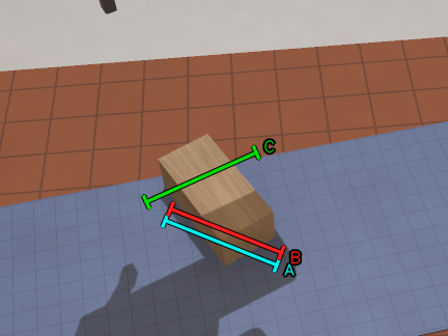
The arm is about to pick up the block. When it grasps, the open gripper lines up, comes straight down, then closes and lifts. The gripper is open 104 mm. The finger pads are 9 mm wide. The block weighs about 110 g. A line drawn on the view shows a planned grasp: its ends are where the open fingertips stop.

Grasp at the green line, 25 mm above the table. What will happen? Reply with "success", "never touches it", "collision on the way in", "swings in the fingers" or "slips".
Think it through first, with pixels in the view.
Open fingertips: (146, 201) and (256, 152)
Way in: clear.
The fingers overlap it by 12 mm from their tips.
Width at the pads: 49 mm
Once gripped, the pads press on it about 5° from head-on.
Weight: about 110 g
Center of mass: (216, 197), 22 mm horizontally from the middle of where it's gripped
The pads can hold that.
Answer: success
